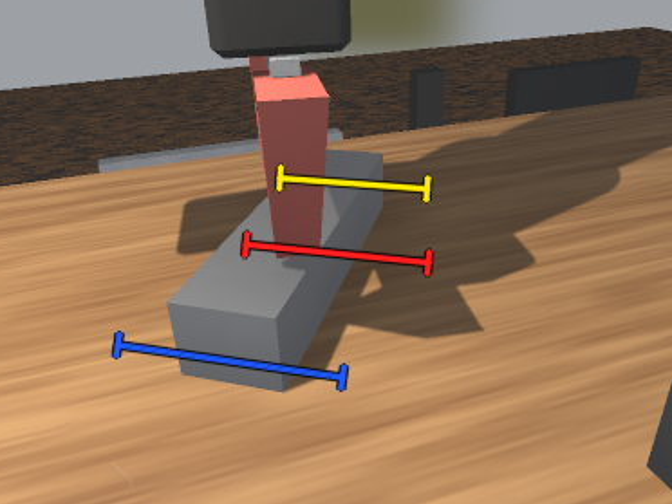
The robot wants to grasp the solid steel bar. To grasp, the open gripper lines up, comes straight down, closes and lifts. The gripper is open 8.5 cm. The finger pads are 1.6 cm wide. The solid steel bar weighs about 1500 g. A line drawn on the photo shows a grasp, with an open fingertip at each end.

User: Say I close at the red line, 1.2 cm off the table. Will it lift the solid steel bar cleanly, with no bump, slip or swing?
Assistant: Yes.
